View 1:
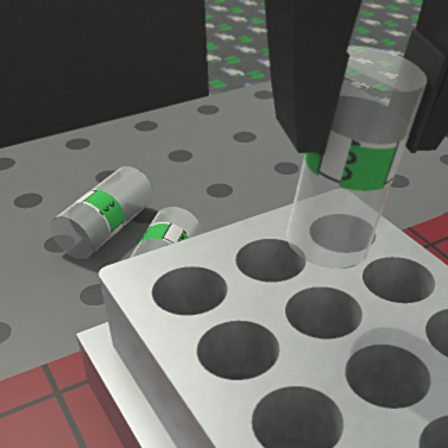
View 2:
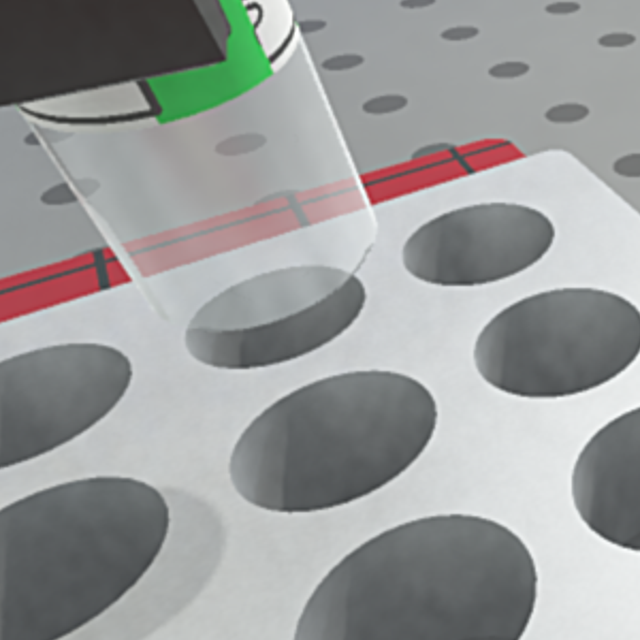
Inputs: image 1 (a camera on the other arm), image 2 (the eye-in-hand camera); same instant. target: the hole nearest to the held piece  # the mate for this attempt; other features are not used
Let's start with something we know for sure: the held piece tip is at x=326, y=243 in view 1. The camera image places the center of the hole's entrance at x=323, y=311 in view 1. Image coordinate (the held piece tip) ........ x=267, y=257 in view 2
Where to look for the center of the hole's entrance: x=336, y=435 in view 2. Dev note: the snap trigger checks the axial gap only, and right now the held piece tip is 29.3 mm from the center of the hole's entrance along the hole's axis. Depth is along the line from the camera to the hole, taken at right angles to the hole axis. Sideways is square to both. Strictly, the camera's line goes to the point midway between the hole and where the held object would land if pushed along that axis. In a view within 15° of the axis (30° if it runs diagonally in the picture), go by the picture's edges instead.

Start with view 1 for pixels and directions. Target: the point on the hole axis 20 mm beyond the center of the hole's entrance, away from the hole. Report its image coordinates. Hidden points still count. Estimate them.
x=328, y=265

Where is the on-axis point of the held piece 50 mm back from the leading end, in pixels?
x=370, y=92

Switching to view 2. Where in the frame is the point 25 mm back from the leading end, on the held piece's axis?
x=177, y=85

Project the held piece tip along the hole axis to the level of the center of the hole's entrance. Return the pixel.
x=331, y=429

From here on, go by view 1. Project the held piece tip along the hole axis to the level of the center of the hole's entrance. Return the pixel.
x=320, y=313

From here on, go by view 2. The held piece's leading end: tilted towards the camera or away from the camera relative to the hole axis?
Away

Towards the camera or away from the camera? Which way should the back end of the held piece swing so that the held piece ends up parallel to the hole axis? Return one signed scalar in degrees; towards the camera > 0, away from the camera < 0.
-7

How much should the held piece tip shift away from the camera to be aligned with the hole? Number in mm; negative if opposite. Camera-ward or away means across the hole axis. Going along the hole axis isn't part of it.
-1.6

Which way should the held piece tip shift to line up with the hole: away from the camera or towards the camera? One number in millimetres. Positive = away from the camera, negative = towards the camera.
-1.6

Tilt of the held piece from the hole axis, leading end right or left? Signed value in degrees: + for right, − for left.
5

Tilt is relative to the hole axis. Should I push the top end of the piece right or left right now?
Right

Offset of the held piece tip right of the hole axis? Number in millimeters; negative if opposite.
-0.4
